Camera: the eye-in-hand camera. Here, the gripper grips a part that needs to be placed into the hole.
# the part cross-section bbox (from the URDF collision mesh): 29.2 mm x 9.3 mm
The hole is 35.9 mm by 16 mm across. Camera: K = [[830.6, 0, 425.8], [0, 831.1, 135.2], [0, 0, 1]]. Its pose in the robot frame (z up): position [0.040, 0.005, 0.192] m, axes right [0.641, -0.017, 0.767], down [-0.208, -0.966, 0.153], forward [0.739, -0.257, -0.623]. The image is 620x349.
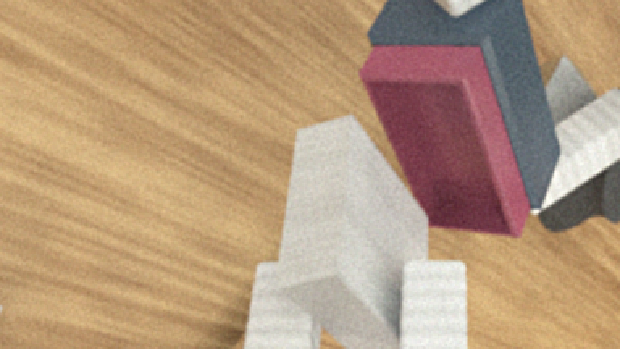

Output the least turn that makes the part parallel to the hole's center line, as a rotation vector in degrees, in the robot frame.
[8, -16, -8]
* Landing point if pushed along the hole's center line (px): (384, 141)
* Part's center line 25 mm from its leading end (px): (357, 312)
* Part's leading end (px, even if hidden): (367, 174)
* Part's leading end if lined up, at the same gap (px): (427, 196)

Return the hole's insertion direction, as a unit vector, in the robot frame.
[0.82, 0.53, -0.22]
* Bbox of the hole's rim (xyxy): [366, 81, 511, 234]

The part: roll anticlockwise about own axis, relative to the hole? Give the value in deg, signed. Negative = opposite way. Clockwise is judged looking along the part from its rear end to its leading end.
5

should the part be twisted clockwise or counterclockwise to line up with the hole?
clockwise

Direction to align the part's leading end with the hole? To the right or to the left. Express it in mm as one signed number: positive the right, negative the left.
10
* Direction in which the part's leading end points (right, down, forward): [0.01, -0.76, 0.65]

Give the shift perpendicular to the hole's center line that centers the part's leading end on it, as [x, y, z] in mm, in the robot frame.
[4.4, -3.1, 9.1]

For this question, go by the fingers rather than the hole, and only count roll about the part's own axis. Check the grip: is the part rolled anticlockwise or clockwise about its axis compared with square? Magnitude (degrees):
Anticlockwise, 21°
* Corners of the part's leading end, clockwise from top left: (301, 128), (351, 114), (425, 215), (380, 225)
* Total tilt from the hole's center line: 20°
